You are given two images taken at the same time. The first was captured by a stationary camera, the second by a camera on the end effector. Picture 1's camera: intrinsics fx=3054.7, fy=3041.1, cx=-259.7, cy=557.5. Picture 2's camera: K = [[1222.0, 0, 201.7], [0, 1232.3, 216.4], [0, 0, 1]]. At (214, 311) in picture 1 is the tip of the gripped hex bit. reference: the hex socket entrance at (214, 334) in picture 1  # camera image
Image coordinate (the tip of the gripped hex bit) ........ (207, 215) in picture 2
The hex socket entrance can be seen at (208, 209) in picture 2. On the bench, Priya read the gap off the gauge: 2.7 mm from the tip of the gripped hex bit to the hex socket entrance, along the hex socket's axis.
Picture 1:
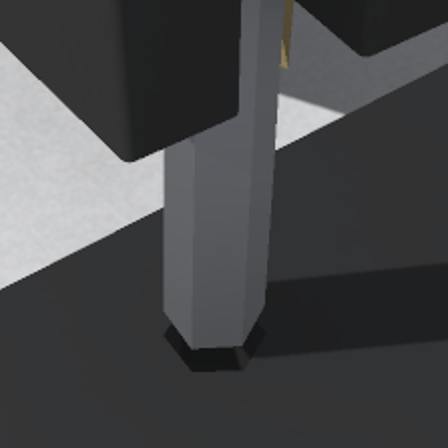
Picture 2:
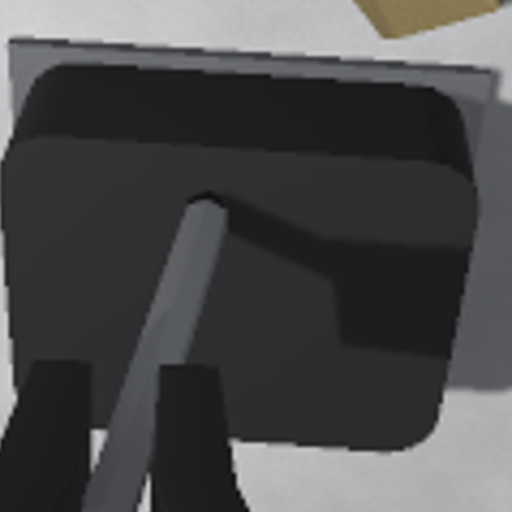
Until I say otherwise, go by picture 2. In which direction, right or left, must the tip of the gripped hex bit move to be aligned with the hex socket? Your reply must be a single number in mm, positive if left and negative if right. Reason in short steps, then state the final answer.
Tip at (207, 215), hex socket at (208, 209)
Gap along the axis ≈ 2.7 mm
Pushed straight in, it lands at (208, 206)
Its miss has a component of 0.2 px right
Scale that way ≈ 5.47 px/mm
Offset = 0.2 / 5.47 = 0.0 mm
So: 0.0

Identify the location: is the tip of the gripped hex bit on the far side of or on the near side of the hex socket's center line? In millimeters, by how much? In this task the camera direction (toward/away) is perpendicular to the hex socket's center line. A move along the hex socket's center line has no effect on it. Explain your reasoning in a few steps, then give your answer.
Picture 2: tip at (207, 215), hex socket at (208, 209)
Picture 1: tip at (214, 311), hex socket at (214, 334)
Let g be the gap along the axis, d the offset away from picture 2's camera, and s the offset to the right in picture 2
s ≈ 0.0 mm
In picture 2 it looks 1.0 mm out along the axis: 0.58 g + 0.82 d = 1.0
In picture 1 it looks 1.9 mm out along the axis: 0.56 g - 0.67 d + 0.49 s = 1.9
Solving: g = 2.6 mm, d = -0.6 mm
So: Near side, 0.6 mm
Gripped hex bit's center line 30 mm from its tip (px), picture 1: (219, 137)
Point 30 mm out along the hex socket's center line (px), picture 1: (245, 113)
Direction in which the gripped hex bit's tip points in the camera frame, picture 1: [0.13, 0.36, 0.92]
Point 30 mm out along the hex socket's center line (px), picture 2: (194, 316)
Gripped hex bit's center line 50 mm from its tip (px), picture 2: (136, 428)
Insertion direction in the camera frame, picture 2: [0.08, -0.58, 0.81]
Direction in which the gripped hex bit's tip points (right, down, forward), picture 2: [0.22, -0.64, 0.74]
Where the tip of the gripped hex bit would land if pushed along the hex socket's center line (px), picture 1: (211, 328)

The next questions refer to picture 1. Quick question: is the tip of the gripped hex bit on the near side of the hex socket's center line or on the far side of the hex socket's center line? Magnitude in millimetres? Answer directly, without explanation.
Far side, 0.5 mm
